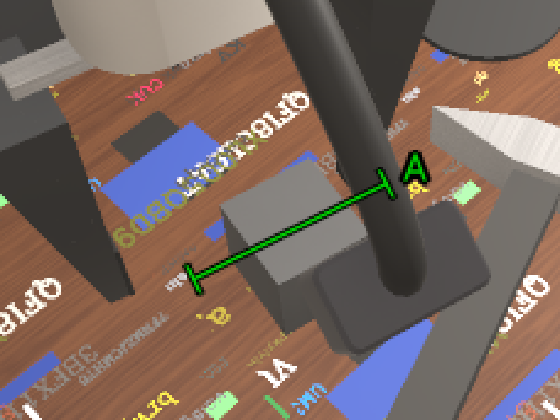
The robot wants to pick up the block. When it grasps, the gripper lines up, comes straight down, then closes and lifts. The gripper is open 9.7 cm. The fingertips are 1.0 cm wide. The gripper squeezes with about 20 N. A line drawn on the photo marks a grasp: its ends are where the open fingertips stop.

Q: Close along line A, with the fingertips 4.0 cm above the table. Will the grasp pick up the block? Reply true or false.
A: true
